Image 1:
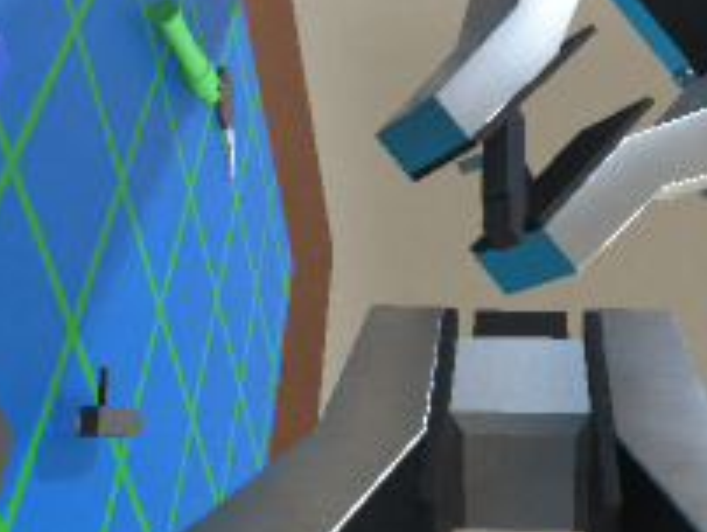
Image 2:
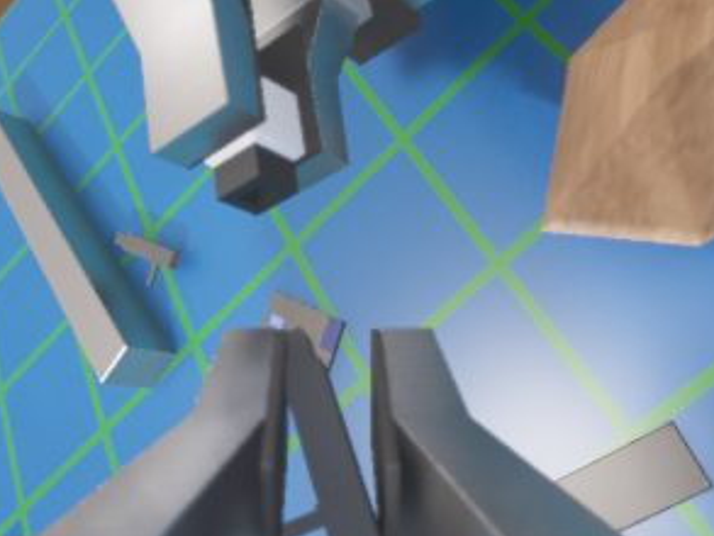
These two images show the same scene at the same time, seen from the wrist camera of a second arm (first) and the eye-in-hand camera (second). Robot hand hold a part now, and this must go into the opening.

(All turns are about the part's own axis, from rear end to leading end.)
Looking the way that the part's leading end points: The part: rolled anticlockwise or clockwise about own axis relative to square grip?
anticlockwise
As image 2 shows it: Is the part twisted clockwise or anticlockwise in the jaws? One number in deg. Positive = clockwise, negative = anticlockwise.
-16
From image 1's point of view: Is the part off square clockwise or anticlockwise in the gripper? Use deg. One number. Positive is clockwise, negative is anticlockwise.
+16
